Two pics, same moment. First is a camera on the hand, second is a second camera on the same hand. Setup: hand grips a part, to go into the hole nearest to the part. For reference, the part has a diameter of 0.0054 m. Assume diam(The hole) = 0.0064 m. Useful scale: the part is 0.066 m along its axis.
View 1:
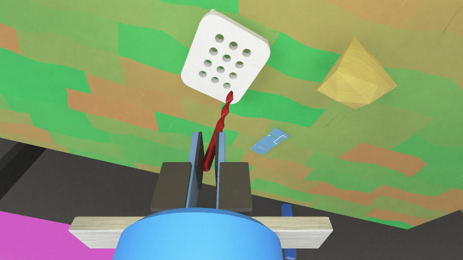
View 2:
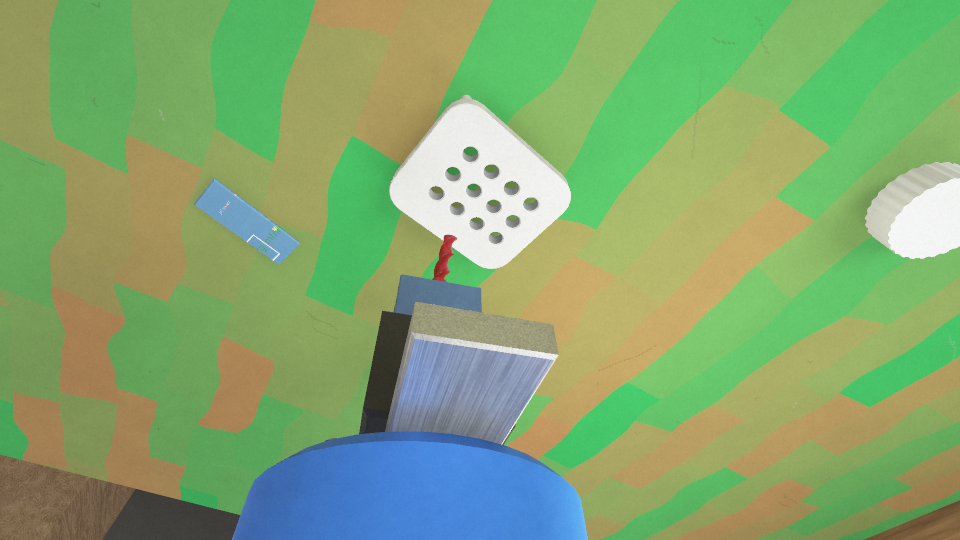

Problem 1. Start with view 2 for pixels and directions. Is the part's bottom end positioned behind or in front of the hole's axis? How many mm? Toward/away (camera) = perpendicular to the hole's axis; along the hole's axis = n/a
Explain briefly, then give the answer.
View 2: leading end at [450, 237], hole at [456, 209]
View 1: leading end at [231, 93], hole at [233, 76]
Let g be the gap along the axis, d the offset away from view 2's camera, and s the offset to the right in view 2
s ≈ -1.0 mm
In view 2 it looks 11.1 mm out along the axis: 0.47 g + 0.88 d = 11.1
In view 1 it looks 12.3 mm out along the axis: 0.53 g - 0.21 d - 0.82 s = 12.3
Solving: g = 22.0 mm, d = 0.9 mm
So: Behind, 0.9 mm

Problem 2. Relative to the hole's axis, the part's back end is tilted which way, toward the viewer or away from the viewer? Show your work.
Leading end at [450, 237]
30 mm back along its center line: [441, 274]
If it were straight, that would be at [444, 285]
The difference has a component of 9.6 px toward the viewer
At about 2.41 px/mm, that's 9.6 / 2.41 = 4.0 mm
Its back end leans asin(4.0 / 30) = 8° that way, so its leading end points away from the viewer
So: Toward
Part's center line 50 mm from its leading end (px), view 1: [212, 147]
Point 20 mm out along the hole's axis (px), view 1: [230, 90]
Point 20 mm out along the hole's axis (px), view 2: [453, 233]
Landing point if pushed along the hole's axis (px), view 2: [454, 210]
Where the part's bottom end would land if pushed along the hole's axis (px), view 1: [234, 77]

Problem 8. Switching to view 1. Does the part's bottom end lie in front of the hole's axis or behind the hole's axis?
Behind
